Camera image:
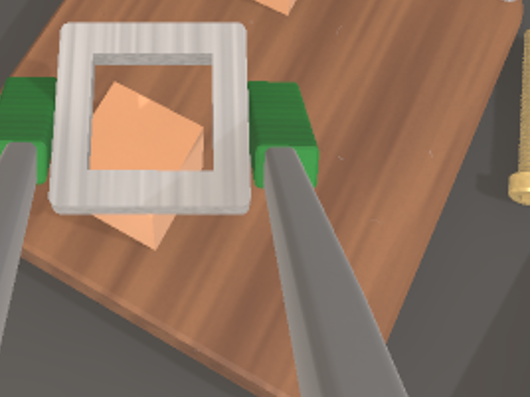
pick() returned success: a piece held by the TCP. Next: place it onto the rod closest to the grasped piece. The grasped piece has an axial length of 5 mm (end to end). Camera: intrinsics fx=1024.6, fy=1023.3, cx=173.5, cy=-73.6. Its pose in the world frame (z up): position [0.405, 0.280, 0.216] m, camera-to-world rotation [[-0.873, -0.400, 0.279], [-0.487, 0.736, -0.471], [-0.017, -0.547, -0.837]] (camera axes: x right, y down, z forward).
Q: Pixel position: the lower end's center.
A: (152, 120)
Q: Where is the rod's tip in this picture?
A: (132, 146)
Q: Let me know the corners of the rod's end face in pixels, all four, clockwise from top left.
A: (114, 81), (203, 127), (151, 217), (60, 166)
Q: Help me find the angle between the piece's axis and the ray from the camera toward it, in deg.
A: 20
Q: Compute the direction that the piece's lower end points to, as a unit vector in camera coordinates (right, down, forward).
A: [0.02, 0.52, 0.86]
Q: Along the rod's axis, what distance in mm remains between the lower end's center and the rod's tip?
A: 19.8 mm
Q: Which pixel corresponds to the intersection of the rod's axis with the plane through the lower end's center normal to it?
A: (126, 104)
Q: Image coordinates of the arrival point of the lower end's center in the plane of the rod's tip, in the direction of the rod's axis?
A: (156, 162)
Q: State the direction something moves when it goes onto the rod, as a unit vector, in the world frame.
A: [0.00, 0.00, -1.00]
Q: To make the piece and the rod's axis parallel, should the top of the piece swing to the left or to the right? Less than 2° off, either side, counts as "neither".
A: neither
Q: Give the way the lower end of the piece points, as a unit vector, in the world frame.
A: [0.02, -0.03, -1.00]
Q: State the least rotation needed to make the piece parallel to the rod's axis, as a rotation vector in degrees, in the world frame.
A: [2, 1, 0]
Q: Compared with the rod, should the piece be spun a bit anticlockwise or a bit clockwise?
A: clockwise
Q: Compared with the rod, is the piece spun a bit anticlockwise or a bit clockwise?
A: anticlockwise
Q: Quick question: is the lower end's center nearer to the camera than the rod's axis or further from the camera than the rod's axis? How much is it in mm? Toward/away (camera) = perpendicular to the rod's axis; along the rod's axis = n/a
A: 3.5 mm nearer
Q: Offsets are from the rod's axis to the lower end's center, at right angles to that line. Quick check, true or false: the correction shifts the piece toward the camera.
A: False
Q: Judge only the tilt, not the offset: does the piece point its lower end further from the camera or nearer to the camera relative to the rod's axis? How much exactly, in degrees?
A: 2° further
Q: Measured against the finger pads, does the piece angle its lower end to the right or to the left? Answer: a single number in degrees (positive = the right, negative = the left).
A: 3
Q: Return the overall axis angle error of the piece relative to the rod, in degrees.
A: 2
